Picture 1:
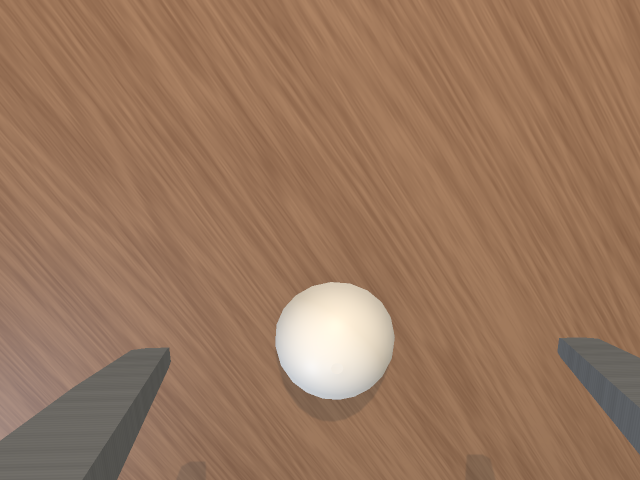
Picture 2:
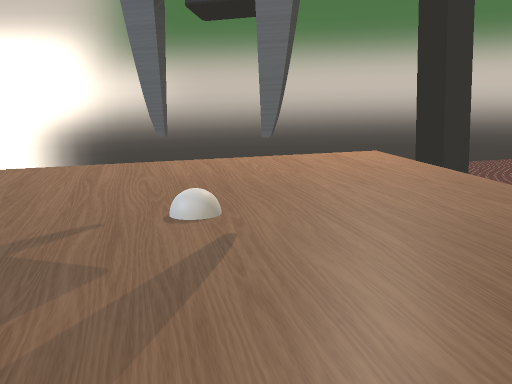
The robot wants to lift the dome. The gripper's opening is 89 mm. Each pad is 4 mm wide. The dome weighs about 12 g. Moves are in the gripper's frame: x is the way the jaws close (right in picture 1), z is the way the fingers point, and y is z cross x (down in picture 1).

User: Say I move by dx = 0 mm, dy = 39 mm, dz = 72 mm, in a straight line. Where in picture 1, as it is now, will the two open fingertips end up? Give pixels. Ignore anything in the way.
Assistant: [231, 350] and [462, 345]

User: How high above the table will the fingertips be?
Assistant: -12 mm

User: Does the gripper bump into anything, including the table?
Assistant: Yes.

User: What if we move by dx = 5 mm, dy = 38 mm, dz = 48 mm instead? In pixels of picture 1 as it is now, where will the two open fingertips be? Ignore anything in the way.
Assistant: [234, 383] and [496, 377]
